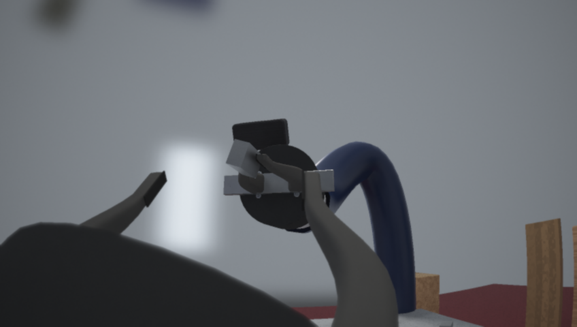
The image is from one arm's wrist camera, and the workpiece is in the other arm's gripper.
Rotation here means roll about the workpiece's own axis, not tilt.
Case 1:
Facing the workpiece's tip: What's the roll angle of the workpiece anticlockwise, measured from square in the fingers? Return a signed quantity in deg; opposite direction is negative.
-19
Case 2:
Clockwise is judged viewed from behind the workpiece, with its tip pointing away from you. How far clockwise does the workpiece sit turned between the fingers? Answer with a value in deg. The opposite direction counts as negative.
-19
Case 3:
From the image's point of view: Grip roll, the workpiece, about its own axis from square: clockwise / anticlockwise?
clockwise
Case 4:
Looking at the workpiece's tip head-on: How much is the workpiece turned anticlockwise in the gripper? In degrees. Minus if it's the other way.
-19
